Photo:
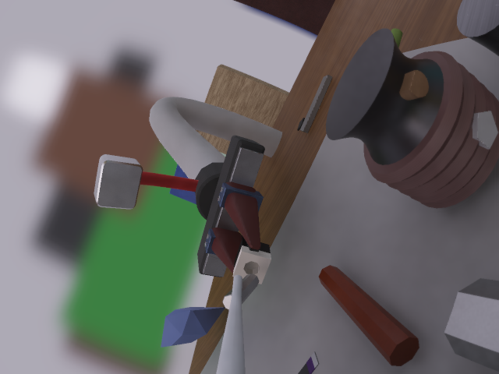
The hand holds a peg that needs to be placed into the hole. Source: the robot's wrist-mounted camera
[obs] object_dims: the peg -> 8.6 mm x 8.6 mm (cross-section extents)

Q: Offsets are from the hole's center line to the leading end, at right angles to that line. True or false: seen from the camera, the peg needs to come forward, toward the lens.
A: True
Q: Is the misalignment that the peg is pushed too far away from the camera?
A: Yes
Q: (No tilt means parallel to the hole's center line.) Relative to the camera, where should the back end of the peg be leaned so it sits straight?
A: Away from the camera
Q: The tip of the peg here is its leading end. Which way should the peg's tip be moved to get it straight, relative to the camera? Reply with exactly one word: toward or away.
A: toward
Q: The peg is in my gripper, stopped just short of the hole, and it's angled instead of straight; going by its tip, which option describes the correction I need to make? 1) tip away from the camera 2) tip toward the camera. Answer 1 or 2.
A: 2
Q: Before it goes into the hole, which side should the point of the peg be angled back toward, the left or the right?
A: It should be angled back toward the left.
